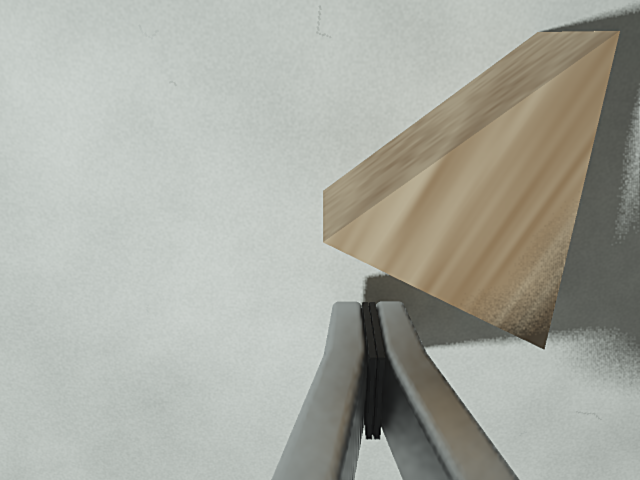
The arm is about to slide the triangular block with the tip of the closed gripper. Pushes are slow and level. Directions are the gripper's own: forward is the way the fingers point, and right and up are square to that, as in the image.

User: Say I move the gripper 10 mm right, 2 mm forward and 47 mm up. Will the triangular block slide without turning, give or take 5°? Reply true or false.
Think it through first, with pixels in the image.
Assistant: The push goes from (367, 339) to (425, 129).
In the image, it goes mostly up.
The center of mass is at (466, 193). Projected to the push's height, it's at (459, 185).
The push's line passes left of the center of mass.
Pushing up, left of the center of mass, turns it clockwise.
Answer: false

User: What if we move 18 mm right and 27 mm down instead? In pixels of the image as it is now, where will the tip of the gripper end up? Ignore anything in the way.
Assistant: (437, 432)

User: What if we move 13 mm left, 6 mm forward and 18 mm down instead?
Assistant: (309, 384)

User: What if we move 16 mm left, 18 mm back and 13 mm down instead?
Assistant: (295, 441)

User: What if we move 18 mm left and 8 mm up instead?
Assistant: (285, 308)
